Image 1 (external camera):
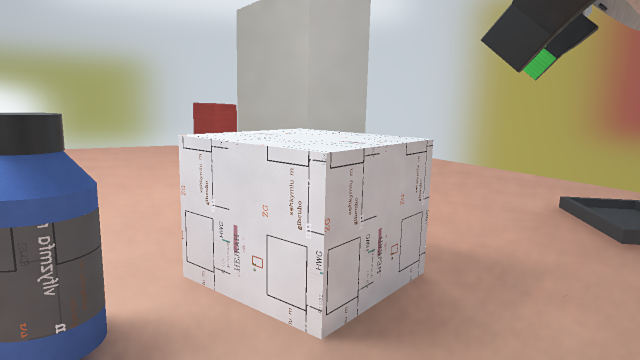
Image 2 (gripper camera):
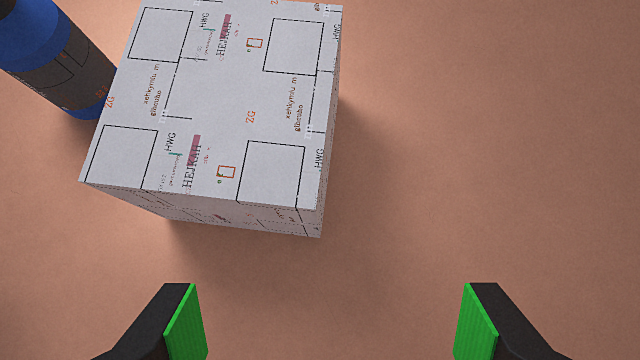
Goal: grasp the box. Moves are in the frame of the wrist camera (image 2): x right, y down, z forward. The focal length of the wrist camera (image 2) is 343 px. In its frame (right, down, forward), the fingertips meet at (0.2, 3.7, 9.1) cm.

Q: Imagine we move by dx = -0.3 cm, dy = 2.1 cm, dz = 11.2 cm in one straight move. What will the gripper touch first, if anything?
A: Nothing
